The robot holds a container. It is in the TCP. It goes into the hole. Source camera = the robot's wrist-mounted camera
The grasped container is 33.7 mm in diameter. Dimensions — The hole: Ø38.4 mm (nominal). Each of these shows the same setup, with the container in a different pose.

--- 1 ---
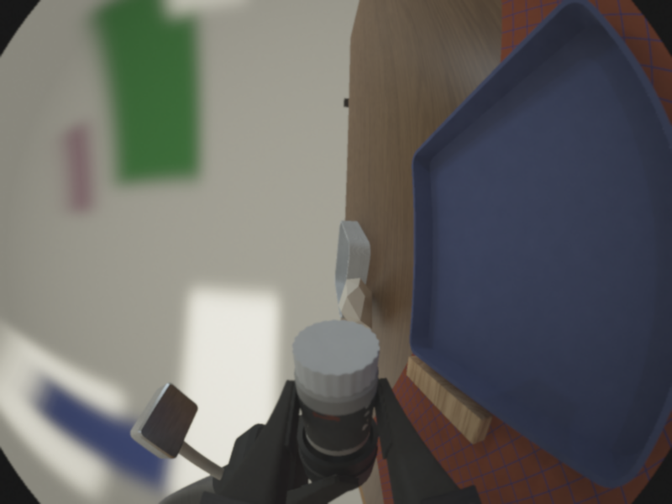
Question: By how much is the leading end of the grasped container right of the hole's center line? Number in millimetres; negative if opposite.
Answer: 0.0
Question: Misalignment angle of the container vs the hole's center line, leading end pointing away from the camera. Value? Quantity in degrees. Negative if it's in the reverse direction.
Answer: 0.0
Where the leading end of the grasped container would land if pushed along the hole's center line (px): (337, 432)

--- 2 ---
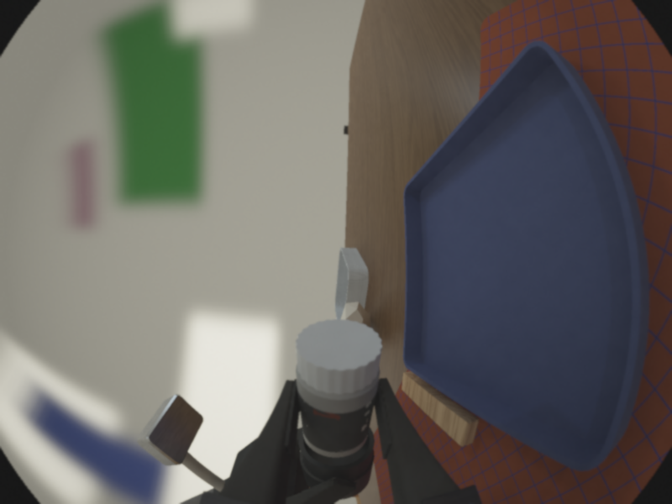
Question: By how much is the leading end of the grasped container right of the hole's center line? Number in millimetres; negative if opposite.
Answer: -0.5
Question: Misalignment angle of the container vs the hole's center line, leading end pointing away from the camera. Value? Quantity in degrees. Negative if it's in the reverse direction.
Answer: +3.8
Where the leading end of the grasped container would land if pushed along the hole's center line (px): (335, 446)

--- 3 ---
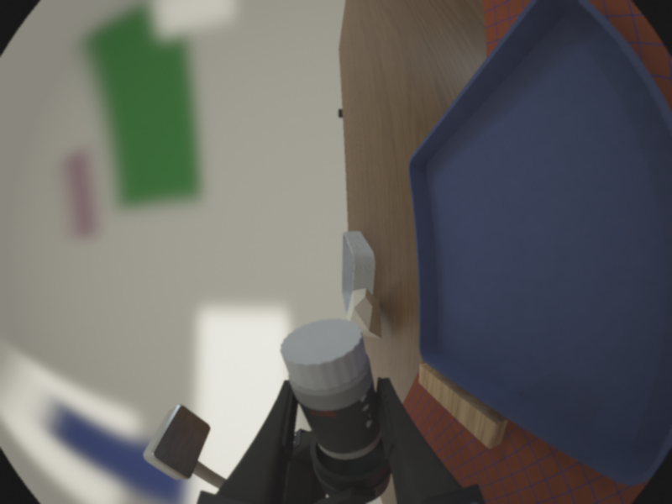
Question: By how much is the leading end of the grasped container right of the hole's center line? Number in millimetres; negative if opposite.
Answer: -0.2
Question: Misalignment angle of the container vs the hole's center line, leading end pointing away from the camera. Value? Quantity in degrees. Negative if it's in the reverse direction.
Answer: -4.2
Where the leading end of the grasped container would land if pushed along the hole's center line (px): (350, 441)

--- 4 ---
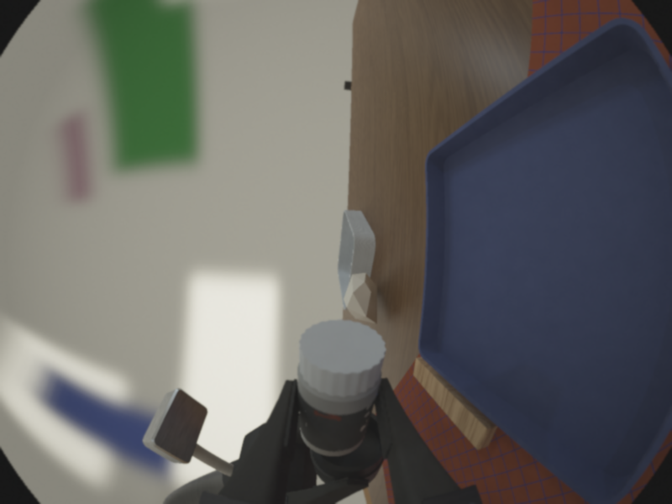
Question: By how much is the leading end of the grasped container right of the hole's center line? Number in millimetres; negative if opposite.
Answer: -8.9
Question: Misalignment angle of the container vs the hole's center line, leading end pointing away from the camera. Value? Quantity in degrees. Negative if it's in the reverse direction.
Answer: -5.1
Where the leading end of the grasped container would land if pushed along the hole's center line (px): (333, 437)

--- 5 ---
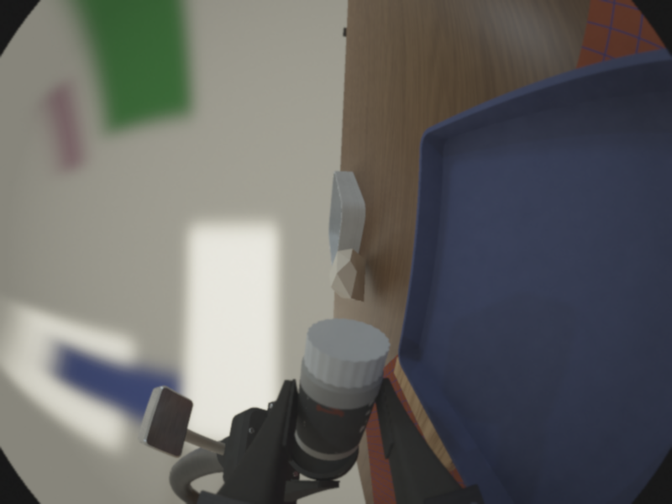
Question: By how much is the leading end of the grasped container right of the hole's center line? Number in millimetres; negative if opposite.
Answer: +4.7
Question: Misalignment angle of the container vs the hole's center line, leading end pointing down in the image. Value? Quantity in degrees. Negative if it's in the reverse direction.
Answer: +24.5
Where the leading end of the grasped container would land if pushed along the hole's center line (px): (328, 441)

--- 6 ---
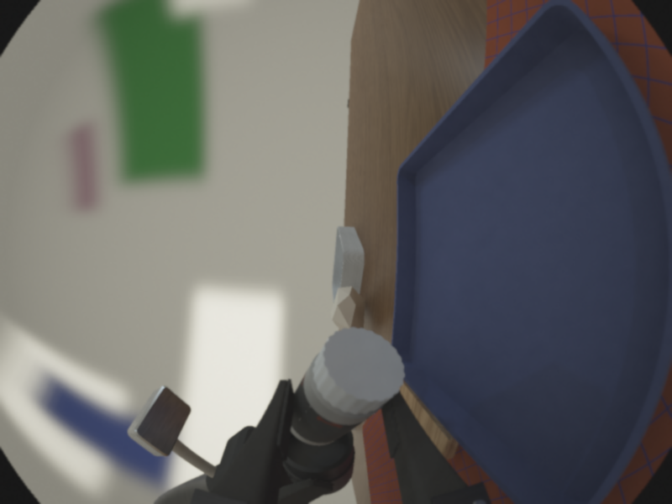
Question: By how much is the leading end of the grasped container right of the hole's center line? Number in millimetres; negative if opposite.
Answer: +1.9
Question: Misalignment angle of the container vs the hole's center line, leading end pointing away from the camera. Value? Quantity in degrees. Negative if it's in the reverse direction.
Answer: +16.4
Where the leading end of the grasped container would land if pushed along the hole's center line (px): (316, 430)
